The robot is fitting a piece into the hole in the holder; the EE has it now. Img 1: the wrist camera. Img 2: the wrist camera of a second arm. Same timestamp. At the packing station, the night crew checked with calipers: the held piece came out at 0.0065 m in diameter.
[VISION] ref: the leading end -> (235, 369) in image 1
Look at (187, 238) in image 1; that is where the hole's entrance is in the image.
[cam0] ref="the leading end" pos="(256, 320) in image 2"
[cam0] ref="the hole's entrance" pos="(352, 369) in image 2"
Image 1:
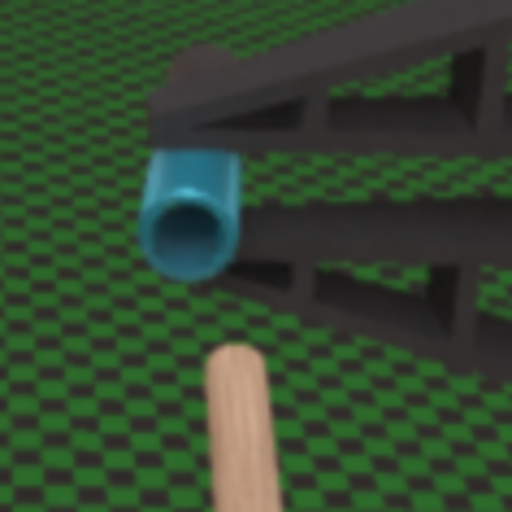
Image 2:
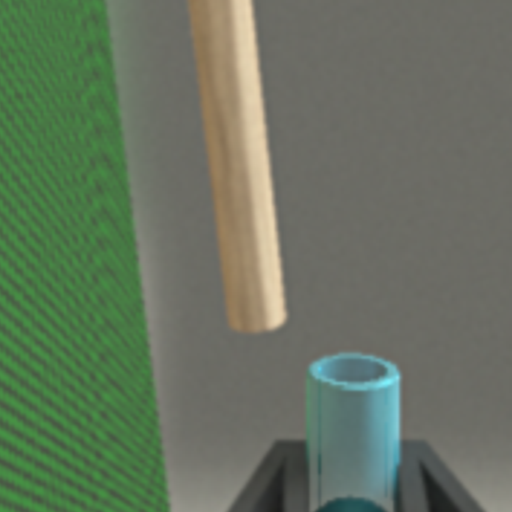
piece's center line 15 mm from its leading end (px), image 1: (242, 455)
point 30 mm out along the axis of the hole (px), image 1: (170, 371)
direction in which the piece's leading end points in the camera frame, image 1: [-0.03, -0.53, 0.85]
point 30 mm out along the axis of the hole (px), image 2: (355, 124)
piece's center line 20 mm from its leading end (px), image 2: (237, 152)
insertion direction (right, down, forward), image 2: [0.00, 0.98, 0.19]
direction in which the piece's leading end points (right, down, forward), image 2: [0.10, 0.96, 0.28]
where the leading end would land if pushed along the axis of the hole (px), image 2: (257, 389)
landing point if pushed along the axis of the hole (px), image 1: (237, 333)

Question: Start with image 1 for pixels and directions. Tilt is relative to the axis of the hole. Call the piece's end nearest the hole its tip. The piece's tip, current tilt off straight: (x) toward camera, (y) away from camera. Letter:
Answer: x

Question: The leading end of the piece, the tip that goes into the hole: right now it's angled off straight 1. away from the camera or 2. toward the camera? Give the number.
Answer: 2

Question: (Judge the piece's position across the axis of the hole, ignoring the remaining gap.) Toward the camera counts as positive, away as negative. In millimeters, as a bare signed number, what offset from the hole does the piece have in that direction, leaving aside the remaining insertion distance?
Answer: -11.1

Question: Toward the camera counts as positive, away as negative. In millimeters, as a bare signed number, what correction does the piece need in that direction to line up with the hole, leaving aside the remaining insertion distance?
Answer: 11.1

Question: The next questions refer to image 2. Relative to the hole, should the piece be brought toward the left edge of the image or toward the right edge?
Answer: It should be brought toward the right edge.

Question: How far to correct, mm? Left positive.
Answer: -11.3 mm
